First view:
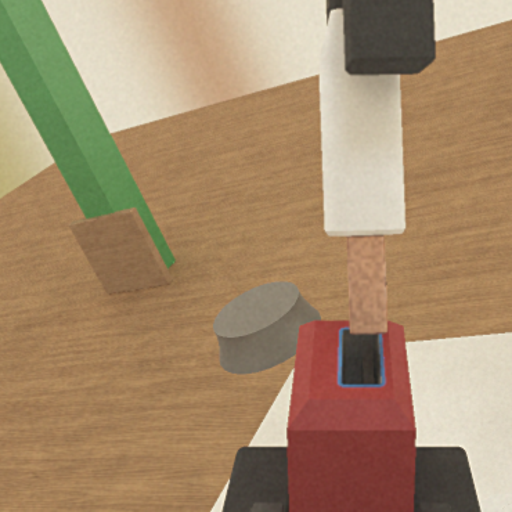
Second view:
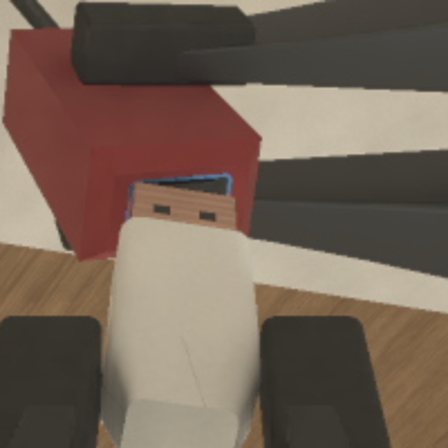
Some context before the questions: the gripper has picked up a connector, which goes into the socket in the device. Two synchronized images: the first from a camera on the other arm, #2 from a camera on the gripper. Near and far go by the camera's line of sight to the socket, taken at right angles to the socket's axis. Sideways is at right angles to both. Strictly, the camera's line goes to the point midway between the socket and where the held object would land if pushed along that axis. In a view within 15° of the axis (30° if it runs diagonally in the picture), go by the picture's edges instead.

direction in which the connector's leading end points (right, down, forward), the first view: [0.04, 1.00, -0.01]
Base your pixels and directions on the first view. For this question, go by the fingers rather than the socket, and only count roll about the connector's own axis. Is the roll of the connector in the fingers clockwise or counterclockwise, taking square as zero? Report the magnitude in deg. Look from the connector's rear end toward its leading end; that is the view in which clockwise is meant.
9.3 deg clockwise
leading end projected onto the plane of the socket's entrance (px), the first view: (369, 349)
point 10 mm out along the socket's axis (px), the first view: (361, 286)
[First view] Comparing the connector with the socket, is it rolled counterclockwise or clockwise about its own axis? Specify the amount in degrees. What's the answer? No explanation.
2.8 deg clockwise
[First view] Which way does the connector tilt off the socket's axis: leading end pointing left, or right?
right
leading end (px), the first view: (369, 325)
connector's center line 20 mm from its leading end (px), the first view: (364, 169)
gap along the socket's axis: 3.7 mm
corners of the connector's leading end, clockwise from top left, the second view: (134, 180), (235, 195), (228, 229), (128, 214)
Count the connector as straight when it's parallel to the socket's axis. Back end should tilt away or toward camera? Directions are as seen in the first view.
toward
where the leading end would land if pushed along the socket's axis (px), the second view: (170, 190)
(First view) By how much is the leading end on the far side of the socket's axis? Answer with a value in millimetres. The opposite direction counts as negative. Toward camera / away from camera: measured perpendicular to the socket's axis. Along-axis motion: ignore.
1.3
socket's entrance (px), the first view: (360, 355)
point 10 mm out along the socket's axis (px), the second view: (211, 240)
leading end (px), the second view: (181, 205)
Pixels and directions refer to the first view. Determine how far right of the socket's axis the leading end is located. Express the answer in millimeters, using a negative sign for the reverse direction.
1.1
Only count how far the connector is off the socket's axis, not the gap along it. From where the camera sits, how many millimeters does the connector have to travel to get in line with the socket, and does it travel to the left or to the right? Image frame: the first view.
1.1 mm, to the left
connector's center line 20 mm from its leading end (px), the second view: (180, 304)
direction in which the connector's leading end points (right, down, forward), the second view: [-0.02, -0.26, 0.96]
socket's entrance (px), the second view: (179, 198)
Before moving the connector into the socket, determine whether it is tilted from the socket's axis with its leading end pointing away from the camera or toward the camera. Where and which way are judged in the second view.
away
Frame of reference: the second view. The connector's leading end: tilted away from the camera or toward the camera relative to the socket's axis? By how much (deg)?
12.3 deg away
